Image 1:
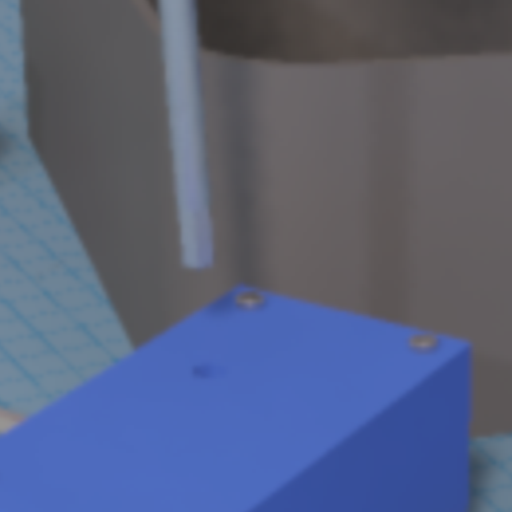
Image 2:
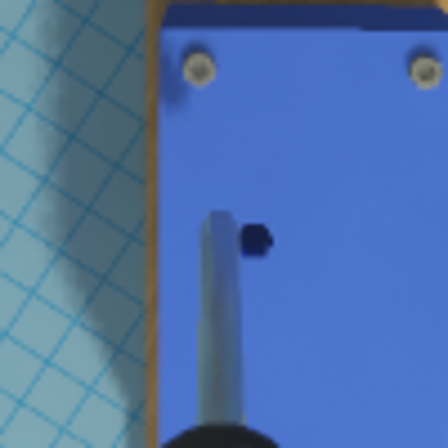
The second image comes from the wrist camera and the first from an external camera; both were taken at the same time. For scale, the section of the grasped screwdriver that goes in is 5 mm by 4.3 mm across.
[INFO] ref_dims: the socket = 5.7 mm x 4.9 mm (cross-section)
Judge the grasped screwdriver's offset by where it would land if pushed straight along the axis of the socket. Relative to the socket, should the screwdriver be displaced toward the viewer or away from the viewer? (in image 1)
Toward the viewer

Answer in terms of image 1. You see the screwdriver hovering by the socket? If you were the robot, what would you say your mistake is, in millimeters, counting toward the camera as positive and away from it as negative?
-7.2 mm

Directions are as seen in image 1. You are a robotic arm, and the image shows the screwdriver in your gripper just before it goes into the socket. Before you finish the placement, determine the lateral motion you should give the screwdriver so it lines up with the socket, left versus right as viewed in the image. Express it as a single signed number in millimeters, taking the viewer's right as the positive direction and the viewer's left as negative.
+1.1 mm

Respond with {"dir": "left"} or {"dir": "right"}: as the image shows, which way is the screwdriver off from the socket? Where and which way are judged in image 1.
{"dir": "left"}

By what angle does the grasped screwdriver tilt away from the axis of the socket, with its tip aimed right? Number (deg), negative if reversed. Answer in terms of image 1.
3

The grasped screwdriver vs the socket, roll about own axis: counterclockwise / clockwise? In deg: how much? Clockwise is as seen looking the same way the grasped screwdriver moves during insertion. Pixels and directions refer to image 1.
Can't tell exactly from this view: probably between 17 degrees clockwise and 13 degrees counterclockwise. A closer look or another angle would help.

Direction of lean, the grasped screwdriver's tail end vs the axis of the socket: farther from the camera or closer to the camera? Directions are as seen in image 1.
closer

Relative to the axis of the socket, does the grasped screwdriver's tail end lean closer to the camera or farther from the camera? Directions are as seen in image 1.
closer

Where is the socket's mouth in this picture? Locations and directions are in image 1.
[209, 370]

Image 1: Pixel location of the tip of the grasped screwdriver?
[199, 262]

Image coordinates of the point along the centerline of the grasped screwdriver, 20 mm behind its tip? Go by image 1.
[188, 141]

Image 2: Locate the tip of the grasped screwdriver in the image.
[219, 225]

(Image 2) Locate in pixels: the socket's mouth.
[254, 241]

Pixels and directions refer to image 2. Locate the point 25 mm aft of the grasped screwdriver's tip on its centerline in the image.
[219, 291]

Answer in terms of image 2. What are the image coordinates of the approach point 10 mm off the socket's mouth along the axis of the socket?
[255, 257]

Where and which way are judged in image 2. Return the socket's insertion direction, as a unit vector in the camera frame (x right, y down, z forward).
[0.01, -0.24, 0.97]

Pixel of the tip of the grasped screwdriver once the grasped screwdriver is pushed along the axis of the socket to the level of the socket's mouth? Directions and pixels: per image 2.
[220, 202]

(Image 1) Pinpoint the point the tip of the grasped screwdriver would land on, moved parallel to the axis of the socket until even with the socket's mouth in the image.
[201, 351]
